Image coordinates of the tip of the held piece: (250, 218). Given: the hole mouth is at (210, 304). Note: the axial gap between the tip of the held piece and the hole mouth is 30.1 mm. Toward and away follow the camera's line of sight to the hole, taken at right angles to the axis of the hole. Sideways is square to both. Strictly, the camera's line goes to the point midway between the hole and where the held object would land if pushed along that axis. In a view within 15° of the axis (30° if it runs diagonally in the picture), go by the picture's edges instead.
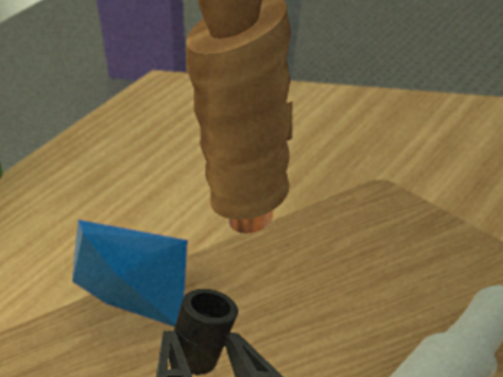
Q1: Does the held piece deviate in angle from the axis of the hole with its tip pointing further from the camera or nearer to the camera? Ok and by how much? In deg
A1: further, 20 degrees
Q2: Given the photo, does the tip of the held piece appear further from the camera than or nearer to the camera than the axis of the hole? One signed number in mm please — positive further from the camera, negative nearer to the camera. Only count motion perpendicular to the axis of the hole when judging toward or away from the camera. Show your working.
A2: Tip at (250, 218), hole at (210, 304)
Gap along the axis ≈ 30.1 mm
Pushed straight in, it lands at (217, 307)
Its miss has a component of 0.6 px nearer to the camera
Scale that way ≈ 1.97 px/mm
Offset = 0.6 / 1.97 = 0.3 mm
Final answer: -0.3
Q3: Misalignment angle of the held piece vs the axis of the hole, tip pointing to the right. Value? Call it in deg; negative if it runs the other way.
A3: +18
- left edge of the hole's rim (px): (191, 299)
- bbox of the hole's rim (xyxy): [190, 292, 230, 318]
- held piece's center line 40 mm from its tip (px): (237, 60)
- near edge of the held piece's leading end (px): (247, 233)
